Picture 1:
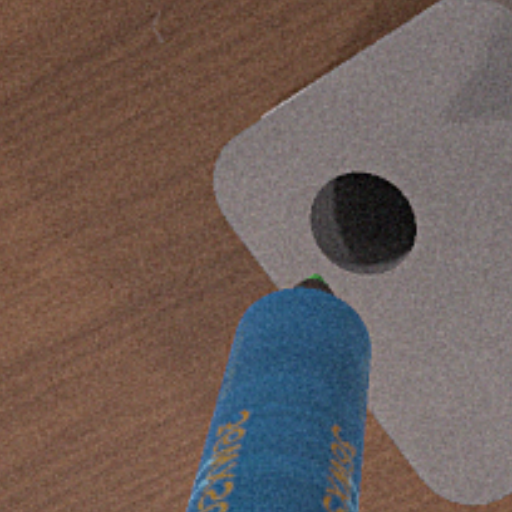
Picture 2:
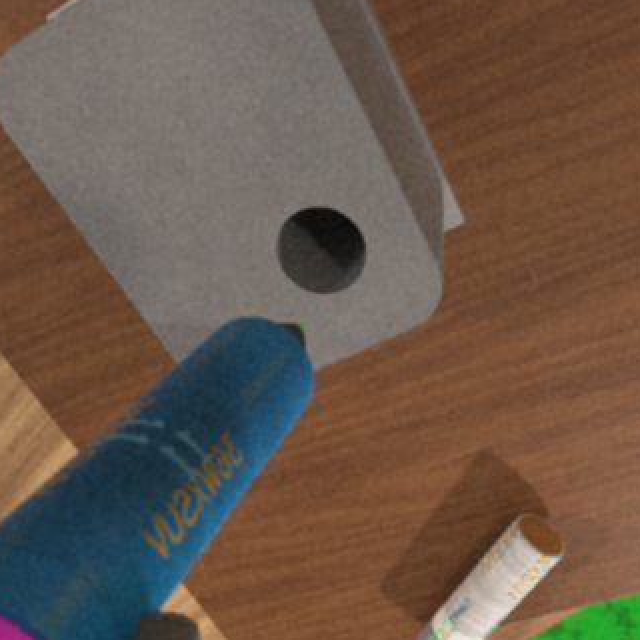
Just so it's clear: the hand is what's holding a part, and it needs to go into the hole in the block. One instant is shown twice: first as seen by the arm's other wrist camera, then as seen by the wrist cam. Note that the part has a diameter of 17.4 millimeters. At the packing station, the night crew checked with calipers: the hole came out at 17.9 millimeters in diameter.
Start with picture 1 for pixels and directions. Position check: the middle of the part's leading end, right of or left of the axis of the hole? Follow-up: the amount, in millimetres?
0.2 mm right
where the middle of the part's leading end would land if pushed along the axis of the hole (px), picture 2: [320, 251]
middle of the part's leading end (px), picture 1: [316, 279]
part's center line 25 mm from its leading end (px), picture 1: [301, 361]
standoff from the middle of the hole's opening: 31.0 mm
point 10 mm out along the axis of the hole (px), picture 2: [315, 274]
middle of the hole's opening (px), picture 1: [363, 224]

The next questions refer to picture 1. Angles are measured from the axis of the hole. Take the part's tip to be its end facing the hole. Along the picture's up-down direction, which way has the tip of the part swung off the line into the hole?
Upward

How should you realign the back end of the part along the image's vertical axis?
Tilt it up
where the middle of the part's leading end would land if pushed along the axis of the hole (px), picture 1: [364, 225]
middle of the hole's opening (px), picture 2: [321, 251]
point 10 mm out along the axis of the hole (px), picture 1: [349, 240]
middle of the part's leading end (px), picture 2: [299, 327]
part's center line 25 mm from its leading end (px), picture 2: [249, 383]

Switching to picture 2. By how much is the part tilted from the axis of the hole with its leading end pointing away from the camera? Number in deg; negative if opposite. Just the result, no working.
6.1
